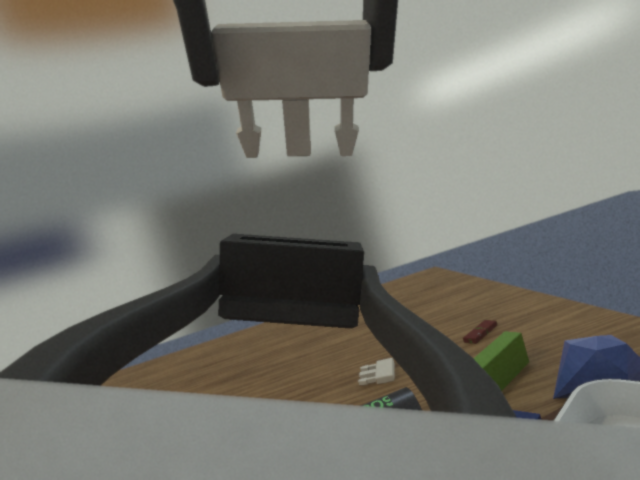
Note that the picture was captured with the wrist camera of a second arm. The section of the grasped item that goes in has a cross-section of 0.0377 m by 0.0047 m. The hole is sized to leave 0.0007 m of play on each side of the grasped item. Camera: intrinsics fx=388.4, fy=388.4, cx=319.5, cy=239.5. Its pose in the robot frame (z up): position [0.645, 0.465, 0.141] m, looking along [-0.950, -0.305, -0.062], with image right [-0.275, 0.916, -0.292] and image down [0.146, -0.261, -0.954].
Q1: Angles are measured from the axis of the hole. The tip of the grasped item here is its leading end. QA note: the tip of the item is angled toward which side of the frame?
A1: Right

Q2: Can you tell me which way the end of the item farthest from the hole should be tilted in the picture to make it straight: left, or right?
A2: Right

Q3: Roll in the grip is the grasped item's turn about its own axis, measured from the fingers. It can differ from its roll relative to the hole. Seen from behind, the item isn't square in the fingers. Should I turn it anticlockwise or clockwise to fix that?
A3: anticlockwise

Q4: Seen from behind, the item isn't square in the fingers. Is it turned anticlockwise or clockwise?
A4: clockwise

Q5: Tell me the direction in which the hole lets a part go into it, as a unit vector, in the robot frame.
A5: [0.00, -0.37, -0.93]

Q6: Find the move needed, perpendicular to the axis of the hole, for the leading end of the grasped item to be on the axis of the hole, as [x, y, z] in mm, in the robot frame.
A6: [-10.8, -3.5, 1.4]

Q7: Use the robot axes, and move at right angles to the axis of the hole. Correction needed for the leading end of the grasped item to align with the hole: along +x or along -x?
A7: -x

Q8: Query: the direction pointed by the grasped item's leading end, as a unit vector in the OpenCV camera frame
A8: [0.03, 0.77, 0.63]

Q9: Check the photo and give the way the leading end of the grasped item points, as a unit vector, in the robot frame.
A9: [-0.50, -0.37, -0.79]

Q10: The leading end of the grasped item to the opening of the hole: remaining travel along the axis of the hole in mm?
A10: 30.8 mm

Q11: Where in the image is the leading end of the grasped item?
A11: [299, 153]

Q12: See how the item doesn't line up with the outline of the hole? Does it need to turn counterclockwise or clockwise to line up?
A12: clockwise

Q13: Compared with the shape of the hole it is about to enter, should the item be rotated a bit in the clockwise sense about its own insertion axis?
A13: Yes

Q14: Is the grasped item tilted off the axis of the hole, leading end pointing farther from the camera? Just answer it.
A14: Yes

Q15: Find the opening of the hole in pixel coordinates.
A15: [294, 241]

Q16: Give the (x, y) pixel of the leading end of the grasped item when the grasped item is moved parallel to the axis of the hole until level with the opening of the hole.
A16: [294, 247]

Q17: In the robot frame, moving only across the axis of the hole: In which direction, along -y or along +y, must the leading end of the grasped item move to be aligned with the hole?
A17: -y

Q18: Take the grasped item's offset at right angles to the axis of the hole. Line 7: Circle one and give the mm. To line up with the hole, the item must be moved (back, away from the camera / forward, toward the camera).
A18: Back, away from the camera, 11.5 mm

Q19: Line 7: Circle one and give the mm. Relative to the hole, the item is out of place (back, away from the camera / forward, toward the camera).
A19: Forward, toward the camera, 11.5 mm

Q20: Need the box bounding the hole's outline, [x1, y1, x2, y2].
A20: [238, 236, 348, 246]

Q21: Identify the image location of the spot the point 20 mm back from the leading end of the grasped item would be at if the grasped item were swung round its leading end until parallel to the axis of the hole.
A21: [302, 88]
